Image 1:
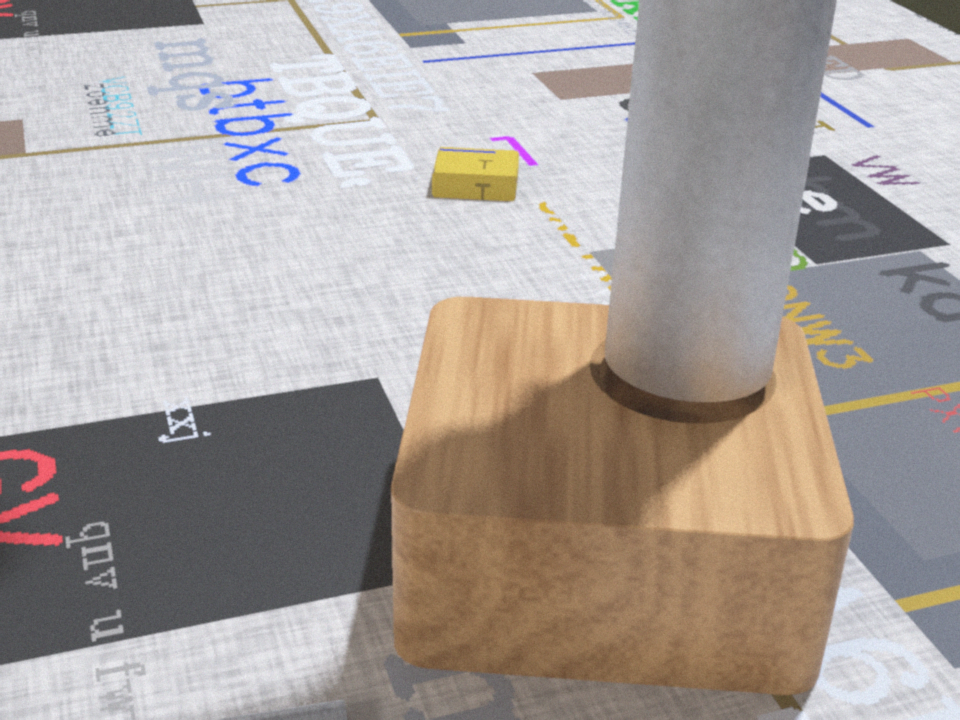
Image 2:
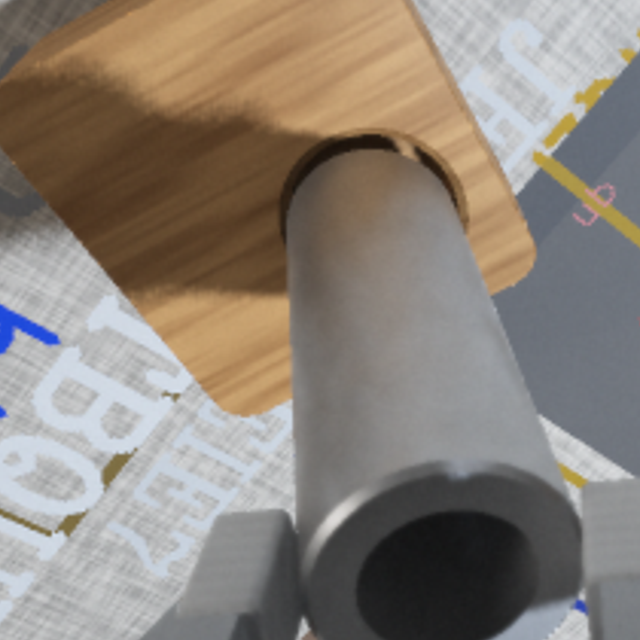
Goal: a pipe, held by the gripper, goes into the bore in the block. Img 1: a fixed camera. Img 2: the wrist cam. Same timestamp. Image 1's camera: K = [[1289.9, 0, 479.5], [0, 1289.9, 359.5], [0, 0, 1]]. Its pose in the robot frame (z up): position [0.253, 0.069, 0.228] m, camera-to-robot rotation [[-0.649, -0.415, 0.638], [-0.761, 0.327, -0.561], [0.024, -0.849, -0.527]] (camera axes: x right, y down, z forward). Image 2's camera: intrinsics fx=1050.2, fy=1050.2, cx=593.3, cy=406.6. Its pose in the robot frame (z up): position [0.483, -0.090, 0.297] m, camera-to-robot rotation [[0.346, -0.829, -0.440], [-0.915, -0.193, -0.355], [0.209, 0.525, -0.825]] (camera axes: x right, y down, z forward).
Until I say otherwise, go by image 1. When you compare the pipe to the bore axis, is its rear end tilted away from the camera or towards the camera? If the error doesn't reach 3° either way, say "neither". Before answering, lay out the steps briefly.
If it were straight, the pipe would be seen about 59° from end-on
It's seen about 61° from end-on
Its rear end leans 61 - 59 = 2° away from the camera, so its leading end points towards the camera
Final answer: neither
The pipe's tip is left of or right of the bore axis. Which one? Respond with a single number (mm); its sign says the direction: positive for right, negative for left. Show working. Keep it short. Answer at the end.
Leading end at (688, 358), bore at (682, 370)
Gap along the axis ≈ 3.7 mm
Pushed straight in, it lands at (686, 373)
Its miss has a component of 4.0 px right
Scale that way ≈ 4.71 px/mm
Offset = 4.0 / 4.71 = 0.8 mm
Final answer: +0.8
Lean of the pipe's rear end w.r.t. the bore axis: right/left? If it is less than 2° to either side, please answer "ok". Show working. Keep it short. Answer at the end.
Leading end at (688, 358)
50 mm back along its center line: (718, 134)
If it were straight, that would be at (716, 138)
The difference has a component of 1.7 px right
At about 5.24 px/mm, that's 1.7 / 5.24 = 0.3 mm
Its rear end leans asin(0.3 / 50) = 0° that way
Final answer: ok
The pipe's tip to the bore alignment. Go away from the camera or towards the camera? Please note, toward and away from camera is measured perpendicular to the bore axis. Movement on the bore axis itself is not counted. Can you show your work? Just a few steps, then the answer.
Image 1: leading end at (688, 358), bore at (682, 370)
Image 2: leading end at (373, 231), bore at (375, 219)
Let g be the gap along the axis, d the offset away from image 1's camera, and s the offset to the right in image 1
s ≈ 0.9 mm
In image 1 it looks 2.7 mm out along the axis: 0.85 g + 0.52 d = 2.7
In image 2 it looks -0.6 mm across the axis (right is positive): 0.95 d + 0.32 s = -0.6
Solving: g = 3.7 mm, d = -0.9 mm
Final answer: away
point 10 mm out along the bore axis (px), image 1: (687, 330)
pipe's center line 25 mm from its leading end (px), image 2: (384, 280)
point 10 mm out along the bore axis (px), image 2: (377, 238)
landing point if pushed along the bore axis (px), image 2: (373, 224)
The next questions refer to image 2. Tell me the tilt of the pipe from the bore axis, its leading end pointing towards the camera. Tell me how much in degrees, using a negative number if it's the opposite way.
0
